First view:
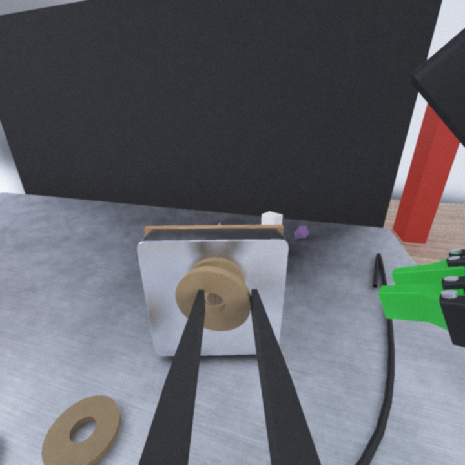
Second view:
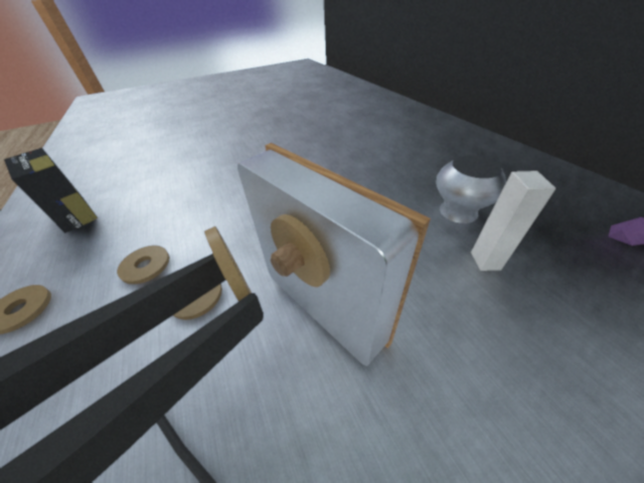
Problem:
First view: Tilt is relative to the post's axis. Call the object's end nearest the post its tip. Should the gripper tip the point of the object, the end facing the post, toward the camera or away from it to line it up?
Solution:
Away from it
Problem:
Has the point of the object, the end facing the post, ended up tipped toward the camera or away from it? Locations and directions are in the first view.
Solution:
Toward the camera
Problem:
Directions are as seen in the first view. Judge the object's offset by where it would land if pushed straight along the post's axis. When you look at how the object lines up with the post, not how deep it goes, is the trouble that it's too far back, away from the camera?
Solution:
No
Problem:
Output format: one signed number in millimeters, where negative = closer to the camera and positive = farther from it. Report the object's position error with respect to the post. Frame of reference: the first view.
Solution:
-17.0
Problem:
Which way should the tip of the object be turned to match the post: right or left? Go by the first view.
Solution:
Left
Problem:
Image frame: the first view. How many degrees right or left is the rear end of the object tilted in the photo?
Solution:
12° left.
